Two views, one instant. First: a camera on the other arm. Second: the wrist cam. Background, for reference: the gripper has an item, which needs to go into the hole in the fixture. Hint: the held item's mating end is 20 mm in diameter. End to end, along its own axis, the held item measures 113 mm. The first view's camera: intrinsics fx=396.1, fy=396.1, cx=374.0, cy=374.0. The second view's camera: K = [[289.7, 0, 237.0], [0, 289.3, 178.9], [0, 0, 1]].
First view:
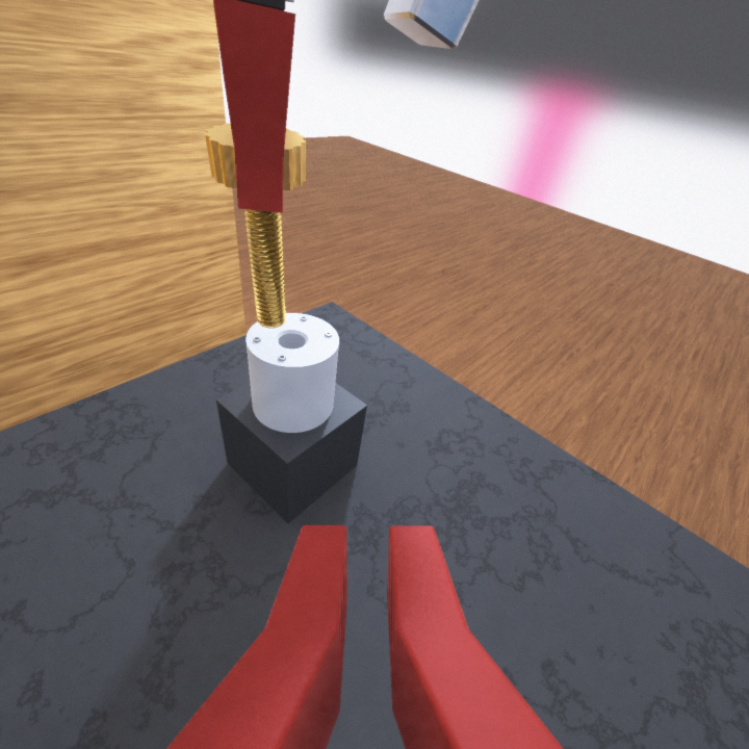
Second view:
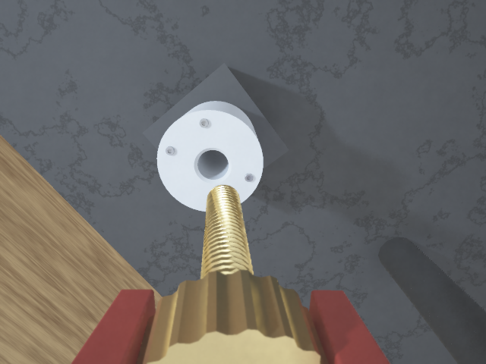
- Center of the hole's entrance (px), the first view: (292, 339)
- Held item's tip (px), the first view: (271, 320)
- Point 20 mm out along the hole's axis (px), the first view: (291, 316)
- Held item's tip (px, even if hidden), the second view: (223, 199)
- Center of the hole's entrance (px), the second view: (212, 166)
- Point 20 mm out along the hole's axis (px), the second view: (210, 176)
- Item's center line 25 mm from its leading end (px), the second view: (224, 219)
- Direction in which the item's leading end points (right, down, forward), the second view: [-0.07, -0.36, 0.93]
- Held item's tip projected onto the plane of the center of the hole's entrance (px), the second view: (224, 186)
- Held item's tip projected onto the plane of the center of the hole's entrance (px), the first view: (272, 345)
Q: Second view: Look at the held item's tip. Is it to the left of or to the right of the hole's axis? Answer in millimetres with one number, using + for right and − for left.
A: 9.7
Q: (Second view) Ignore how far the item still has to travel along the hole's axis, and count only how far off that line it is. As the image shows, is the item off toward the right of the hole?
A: Yes
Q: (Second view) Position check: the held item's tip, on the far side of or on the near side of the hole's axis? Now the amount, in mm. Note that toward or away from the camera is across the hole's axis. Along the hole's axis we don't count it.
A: Far side, 12.5 mm
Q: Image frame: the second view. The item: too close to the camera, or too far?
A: Too far
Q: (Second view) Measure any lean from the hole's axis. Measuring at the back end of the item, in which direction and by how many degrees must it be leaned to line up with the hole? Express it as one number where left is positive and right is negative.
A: +4°
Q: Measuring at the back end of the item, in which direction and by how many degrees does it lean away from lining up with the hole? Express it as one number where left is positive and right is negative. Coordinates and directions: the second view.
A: -4°
